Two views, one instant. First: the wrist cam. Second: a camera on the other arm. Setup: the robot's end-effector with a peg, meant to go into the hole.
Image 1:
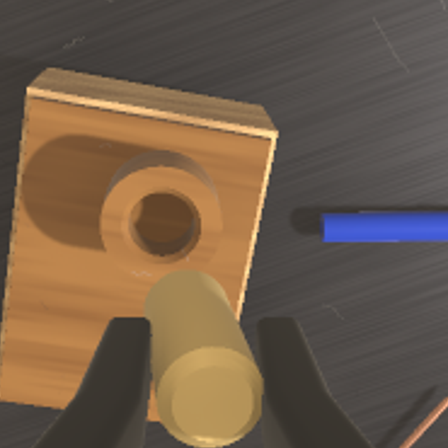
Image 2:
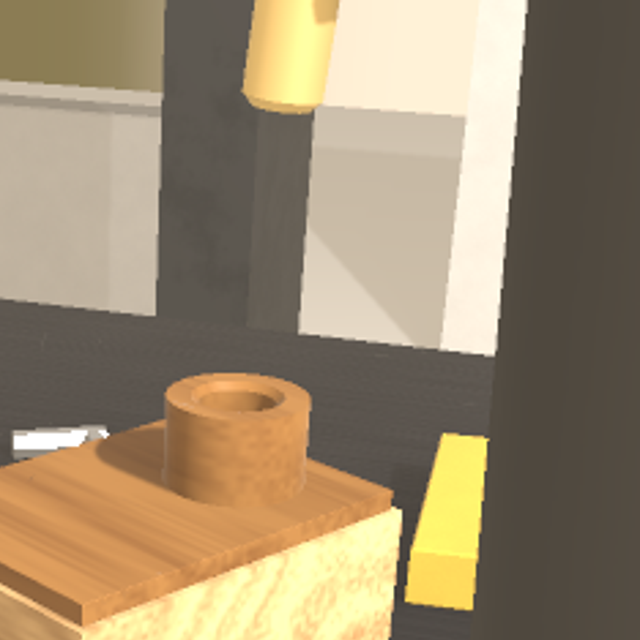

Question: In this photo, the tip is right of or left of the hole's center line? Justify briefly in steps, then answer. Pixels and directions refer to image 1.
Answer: Tip at x=185, y=306, hole at x=161, y=226
Gap along the axis ≈ 57.3 mm
Pushed straight in, it lands at x=181, y=218
Its miss has a component of 19.9 px right
Scale that way ≈ 4.16 px/mm
Offset = 19.9 / 4.16 = 4.8 mm
Answer: Right
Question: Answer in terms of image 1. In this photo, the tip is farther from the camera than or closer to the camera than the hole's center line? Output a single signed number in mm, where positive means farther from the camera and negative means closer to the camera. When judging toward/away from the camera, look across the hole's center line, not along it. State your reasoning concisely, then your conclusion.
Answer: Image 1: tip at x=185, y=306, hole at x=161, y=226
Image 2: tip at x=281, y=107, hole at x=238, y=395
Let g be the gap along the axis, d the offset away from image 1's camera, and s the offset to the right in image 1
s ≈ 4.8 mm
In image 1 it looks 14.3 mm out along the axis: 0.29 g + 0.96 d - 0.04 s = 14.3
In image 2 it looks 53.9 mm out along the axis: 0.95 g - 0.27 d - 0.18 s = 53.9
Solving: g = 57.0 mm, d = -2.1 mm
Answer: -2.1
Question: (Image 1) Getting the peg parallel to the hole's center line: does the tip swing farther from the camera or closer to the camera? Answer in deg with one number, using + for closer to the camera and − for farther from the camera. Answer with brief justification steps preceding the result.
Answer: If it were straight, the peg would be seen about 22° from end-on
It's seen about 19° from end-on
Its back end leans 22 - 19 = 3° closer to the camera, so its tip points farther from the camera
Answer: 3
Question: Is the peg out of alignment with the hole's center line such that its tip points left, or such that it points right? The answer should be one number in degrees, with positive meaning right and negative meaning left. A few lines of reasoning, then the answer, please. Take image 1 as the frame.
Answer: Tip at x=185, y=306
30 mm back along its center line: x=203, y=370
If it were straight, that would be at x=188, y=381
The difference has a component of 14.7 px right
At about 6.7 px/mm, that's 14.7 / 6.7 = 2.2 mm
Its back end leans asin(2.2 / 30) = 4° that way, so its tip points left
Answer: -4
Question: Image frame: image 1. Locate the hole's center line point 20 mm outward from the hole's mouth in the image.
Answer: x=160, y=252
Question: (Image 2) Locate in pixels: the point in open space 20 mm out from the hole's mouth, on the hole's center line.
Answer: x=243, y=299
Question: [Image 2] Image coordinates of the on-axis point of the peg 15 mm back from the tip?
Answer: x=294, y=23
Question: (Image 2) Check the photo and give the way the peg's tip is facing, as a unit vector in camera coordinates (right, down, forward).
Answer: [-0.11, 0.88, 0.46]
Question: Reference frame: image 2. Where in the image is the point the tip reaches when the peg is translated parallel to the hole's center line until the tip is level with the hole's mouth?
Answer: x=262, y=398
